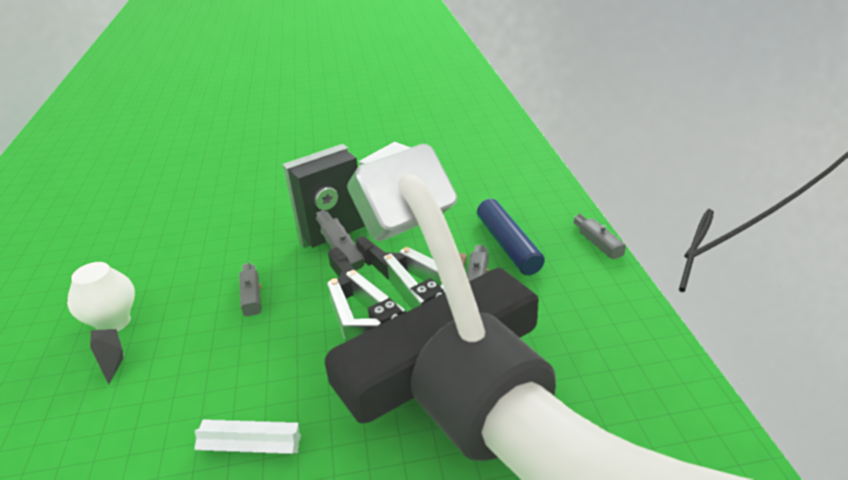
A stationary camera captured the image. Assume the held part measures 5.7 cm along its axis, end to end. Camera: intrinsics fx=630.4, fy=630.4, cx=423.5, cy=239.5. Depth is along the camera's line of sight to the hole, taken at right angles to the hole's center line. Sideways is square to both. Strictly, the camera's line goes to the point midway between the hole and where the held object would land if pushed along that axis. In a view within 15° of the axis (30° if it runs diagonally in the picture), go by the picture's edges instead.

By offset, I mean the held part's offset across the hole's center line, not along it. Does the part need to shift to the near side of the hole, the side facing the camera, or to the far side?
far
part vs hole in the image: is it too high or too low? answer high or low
low
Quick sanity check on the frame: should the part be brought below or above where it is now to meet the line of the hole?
Above
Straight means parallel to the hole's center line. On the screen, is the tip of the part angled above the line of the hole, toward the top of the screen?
Yes
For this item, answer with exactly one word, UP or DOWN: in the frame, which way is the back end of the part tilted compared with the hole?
DOWN
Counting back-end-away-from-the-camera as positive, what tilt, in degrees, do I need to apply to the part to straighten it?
-18 degrees
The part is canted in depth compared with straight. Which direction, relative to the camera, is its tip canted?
Toward the camera
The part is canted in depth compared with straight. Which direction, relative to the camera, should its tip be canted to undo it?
Away from the camera
